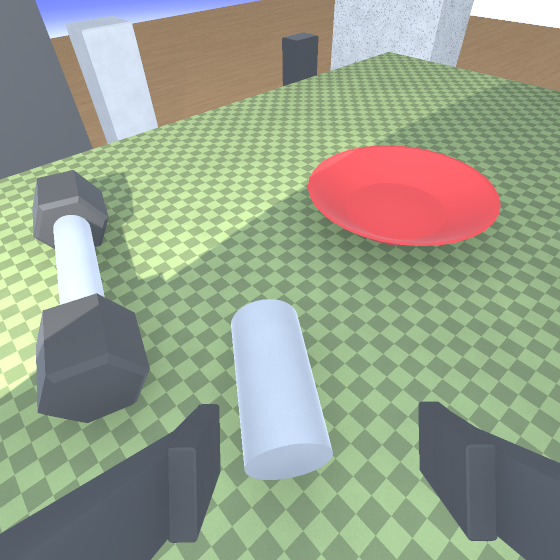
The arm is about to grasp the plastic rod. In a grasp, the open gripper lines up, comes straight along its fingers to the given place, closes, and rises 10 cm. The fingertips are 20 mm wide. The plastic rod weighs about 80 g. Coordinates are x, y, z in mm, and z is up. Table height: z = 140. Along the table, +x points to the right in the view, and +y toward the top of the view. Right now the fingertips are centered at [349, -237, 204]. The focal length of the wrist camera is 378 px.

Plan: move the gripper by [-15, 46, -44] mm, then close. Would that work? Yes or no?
Yes
